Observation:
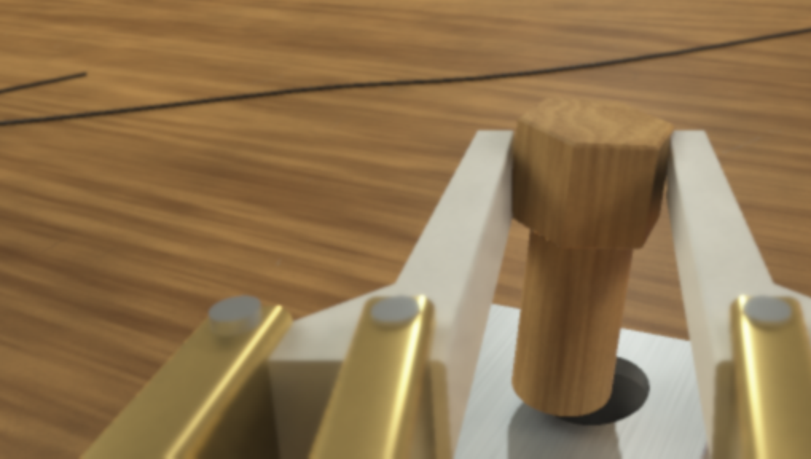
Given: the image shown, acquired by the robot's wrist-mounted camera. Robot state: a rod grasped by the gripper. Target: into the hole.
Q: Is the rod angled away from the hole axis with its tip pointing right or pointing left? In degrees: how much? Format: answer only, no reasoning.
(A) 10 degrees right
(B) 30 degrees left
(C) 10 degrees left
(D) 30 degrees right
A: C
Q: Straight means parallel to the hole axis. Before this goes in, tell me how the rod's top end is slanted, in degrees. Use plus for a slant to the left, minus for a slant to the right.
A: -10°
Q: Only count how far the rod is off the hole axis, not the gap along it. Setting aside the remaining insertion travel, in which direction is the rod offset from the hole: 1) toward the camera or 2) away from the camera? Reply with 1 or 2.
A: 1
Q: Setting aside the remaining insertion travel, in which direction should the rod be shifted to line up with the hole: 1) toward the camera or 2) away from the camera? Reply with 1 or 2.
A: 2
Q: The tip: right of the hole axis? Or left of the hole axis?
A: left
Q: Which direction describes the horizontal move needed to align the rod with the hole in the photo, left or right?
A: Right
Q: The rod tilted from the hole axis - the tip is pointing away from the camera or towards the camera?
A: towards
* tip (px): (561, 383)
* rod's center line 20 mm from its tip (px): (576, 278)
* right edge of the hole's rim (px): (649, 383)
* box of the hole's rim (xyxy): [539, 354, 649, 425]
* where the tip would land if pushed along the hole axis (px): (562, 397)
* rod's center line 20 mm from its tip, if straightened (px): (555, 280)
